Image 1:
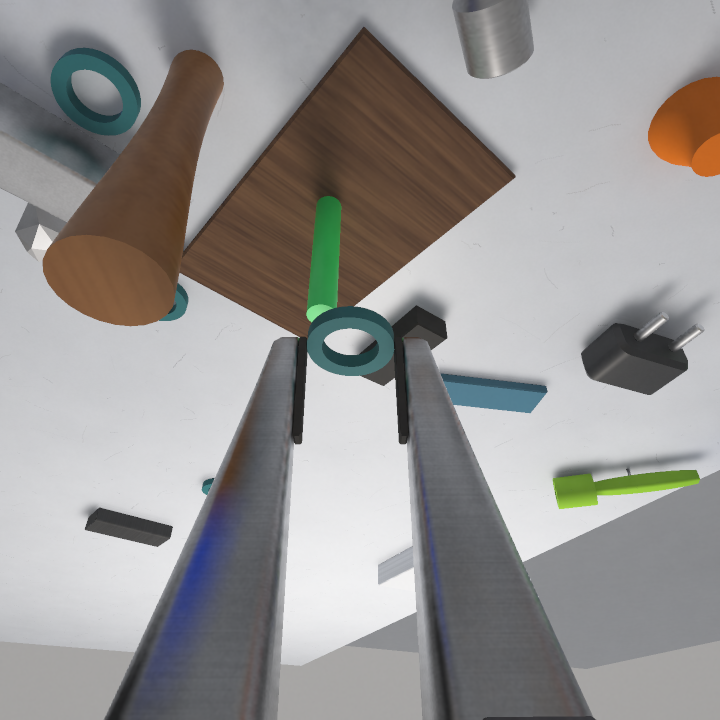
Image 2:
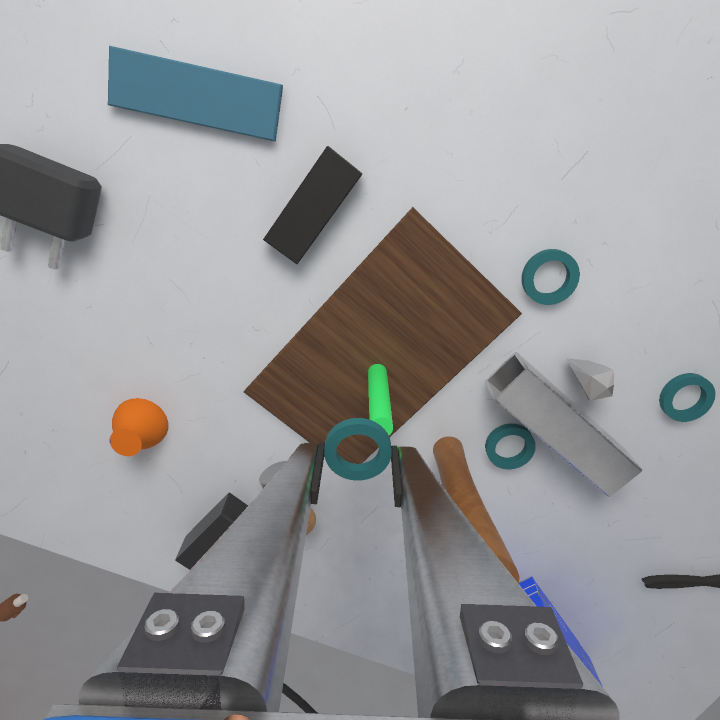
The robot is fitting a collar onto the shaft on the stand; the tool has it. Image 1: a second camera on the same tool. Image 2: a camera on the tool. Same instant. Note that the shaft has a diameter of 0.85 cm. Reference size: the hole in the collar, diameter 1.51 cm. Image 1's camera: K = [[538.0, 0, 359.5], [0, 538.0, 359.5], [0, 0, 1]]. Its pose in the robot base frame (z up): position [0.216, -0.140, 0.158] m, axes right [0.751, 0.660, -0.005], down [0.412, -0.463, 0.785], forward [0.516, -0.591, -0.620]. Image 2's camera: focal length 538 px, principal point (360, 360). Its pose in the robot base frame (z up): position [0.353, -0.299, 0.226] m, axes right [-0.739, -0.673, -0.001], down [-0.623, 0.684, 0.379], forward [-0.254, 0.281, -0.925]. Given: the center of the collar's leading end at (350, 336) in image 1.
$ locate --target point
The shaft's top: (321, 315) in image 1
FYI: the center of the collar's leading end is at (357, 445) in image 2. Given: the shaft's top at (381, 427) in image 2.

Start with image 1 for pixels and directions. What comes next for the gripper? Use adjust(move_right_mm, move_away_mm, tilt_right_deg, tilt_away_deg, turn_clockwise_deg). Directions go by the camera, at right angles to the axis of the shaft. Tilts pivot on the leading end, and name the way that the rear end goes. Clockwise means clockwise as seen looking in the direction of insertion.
adjust(-8.4, 2.4, 1, 2, 0)
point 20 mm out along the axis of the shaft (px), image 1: (317, 371)
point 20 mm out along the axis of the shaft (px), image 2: (383, 457)
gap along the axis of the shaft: 9.7 mm
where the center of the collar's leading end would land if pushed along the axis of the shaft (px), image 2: (358, 432)
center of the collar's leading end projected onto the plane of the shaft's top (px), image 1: (351, 310)
